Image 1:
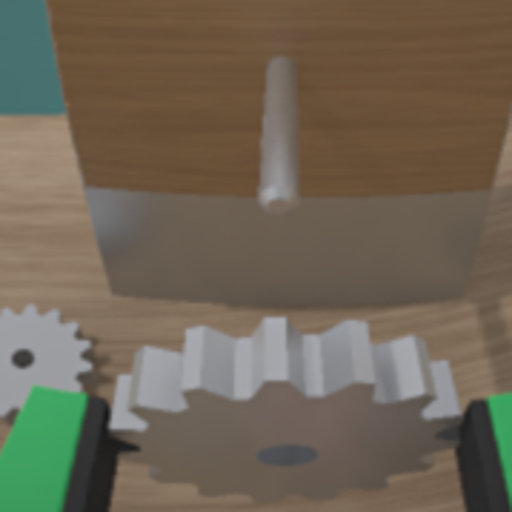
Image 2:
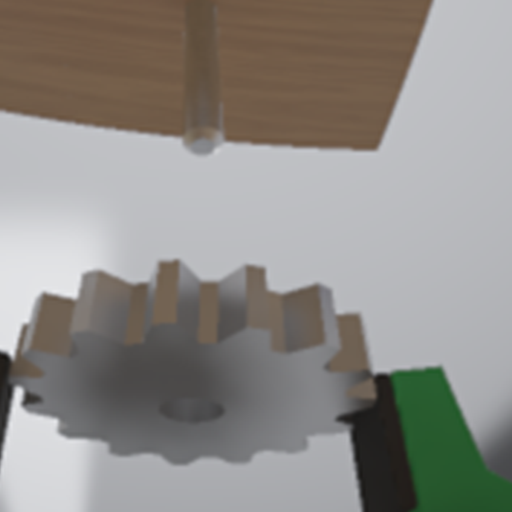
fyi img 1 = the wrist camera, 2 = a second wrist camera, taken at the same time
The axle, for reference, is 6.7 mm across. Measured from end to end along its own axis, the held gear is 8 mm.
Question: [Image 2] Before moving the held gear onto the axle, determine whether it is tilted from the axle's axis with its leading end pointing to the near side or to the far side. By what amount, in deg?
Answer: 1° to the far side
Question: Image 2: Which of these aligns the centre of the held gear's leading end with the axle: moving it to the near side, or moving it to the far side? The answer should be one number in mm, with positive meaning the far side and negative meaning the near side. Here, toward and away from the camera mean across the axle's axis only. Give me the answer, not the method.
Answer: -1
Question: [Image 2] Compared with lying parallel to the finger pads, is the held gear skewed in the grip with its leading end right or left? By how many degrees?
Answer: 2° right
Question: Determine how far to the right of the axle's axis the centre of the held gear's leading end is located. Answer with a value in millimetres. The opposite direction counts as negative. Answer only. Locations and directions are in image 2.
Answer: -1
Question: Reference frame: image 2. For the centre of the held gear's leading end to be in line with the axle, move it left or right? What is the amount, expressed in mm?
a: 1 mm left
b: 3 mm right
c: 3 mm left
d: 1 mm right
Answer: d
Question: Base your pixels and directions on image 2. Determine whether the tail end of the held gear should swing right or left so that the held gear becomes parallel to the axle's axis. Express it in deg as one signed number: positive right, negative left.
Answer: 2
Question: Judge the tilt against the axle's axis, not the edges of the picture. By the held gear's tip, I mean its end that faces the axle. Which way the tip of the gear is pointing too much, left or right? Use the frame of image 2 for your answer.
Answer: It points too much to the right.
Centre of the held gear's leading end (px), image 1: (285, 402)
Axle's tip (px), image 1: (278, 206)
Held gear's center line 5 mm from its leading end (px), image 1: (286, 436)
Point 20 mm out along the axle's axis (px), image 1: (276, 301)
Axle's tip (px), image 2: (203, 147)
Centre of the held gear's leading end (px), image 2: (194, 356)
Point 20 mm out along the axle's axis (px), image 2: (204, 245)
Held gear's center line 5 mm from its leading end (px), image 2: (192, 391)
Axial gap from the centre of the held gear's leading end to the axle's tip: 37 mm
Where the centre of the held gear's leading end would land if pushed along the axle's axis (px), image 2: (193, 150)
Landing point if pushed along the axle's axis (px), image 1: (287, 202)
